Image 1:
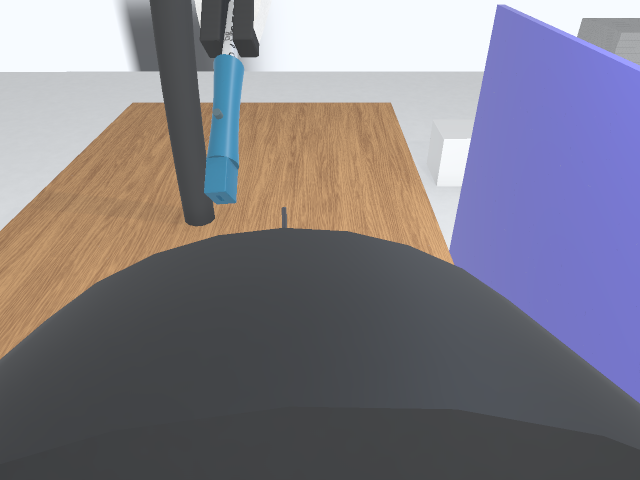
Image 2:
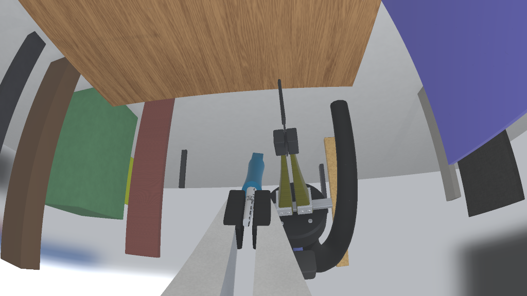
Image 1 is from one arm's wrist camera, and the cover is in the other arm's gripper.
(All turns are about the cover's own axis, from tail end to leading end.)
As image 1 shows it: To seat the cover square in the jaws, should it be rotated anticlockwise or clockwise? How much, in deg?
Clockwise, 6°
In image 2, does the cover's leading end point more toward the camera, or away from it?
Away
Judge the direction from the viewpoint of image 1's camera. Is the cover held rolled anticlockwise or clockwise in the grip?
Anticlockwise
